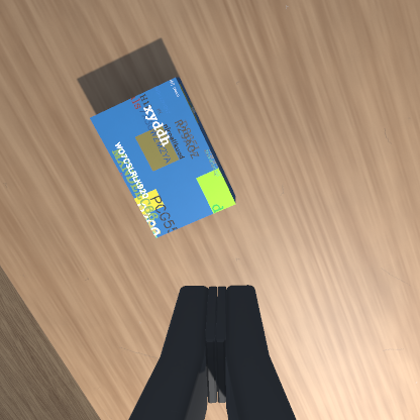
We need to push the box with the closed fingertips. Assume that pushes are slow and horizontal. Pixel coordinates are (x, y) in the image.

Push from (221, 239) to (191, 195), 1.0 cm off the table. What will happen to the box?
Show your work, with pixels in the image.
In the image, it goes mostly up.
The center of mass is at (167, 159).
The push's line passes through the center of mass.
Pushing up, through the center of mass, slides it with almost no turn.
Answer: It slides along with almost no turn.
